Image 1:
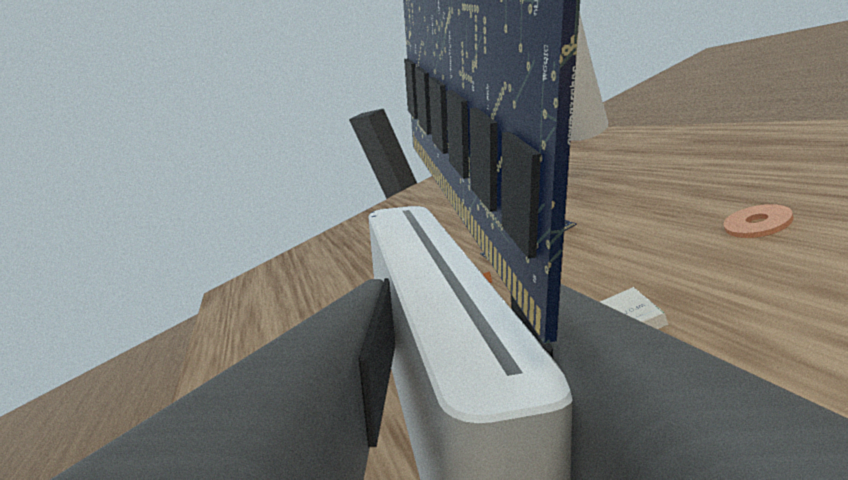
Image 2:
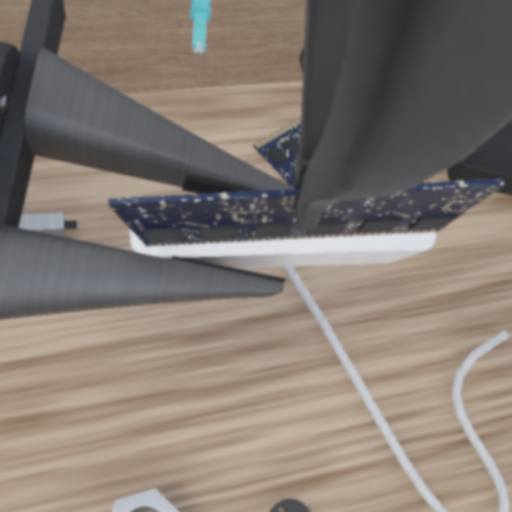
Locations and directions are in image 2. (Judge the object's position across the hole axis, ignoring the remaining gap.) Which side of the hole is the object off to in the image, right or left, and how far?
Left, 3.2 mm

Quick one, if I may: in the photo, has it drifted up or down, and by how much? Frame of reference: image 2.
Down, 3.4 mm

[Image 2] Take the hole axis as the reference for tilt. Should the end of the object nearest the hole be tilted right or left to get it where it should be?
left

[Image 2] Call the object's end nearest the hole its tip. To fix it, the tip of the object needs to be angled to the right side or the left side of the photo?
It needs to be angled to the left side.

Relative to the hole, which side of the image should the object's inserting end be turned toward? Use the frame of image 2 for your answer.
Left
